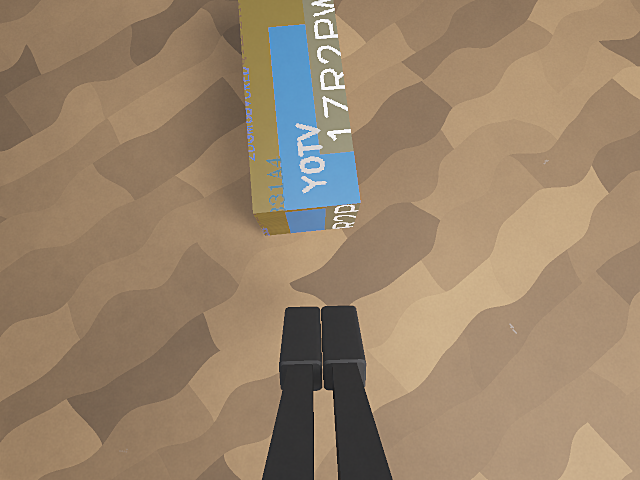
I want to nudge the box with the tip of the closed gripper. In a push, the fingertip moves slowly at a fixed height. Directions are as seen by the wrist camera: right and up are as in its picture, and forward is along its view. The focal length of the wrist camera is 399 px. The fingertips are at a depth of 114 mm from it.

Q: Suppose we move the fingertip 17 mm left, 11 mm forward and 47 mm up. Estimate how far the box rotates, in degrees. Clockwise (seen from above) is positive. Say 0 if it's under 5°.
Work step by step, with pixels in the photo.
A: The push goes from (320, 318) to (267, 162).
In the photo, it goes mostly up.
The center of mass is at (297, 116). Projected to the push's height, it's at (296, 104).
The push's line passes left of the center of mass.
Pushing up, left of the center of mass, turns it clockwise.
Answer: 9
